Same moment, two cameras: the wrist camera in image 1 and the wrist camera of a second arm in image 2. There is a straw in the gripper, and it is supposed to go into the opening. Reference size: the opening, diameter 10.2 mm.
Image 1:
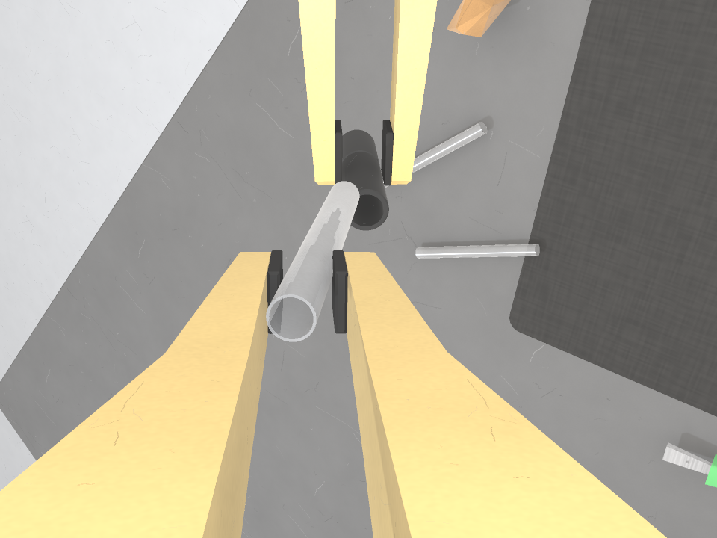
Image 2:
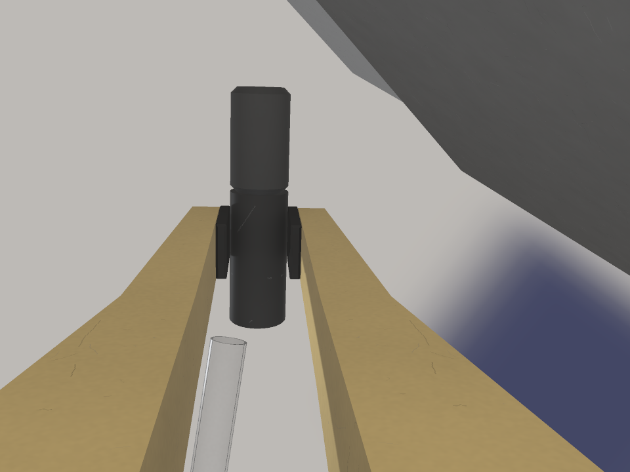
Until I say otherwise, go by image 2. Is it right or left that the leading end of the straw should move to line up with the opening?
Right
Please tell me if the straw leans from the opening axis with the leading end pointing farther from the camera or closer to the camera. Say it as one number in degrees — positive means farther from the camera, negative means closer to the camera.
10.9
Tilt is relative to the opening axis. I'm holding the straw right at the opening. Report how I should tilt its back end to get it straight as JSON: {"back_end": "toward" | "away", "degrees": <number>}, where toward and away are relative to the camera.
{"back_end": "away", "degrees": 10.9}
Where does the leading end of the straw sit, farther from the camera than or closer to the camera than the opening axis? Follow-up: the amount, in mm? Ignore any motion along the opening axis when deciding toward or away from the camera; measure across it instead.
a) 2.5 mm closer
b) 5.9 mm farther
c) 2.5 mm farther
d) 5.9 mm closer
d
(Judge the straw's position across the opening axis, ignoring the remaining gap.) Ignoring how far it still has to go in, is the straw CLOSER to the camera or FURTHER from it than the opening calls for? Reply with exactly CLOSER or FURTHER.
CLOSER
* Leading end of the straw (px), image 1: (344, 195)
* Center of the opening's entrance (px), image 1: (366, 210)
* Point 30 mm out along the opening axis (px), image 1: (374, 259)
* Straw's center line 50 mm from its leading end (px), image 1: (323, 244)
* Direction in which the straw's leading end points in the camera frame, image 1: [0.08, -0.30, 0.95]
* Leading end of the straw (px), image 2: (228, 340)
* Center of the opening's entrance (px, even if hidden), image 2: (257, 319)
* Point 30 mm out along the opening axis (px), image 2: (255, 433)
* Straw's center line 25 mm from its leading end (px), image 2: (212, 447)
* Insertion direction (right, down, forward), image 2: [0.03, -0.97, -0.22]
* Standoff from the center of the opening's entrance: 3.0 mm
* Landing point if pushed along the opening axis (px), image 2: (228, 328)
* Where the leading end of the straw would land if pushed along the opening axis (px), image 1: (344, 191)
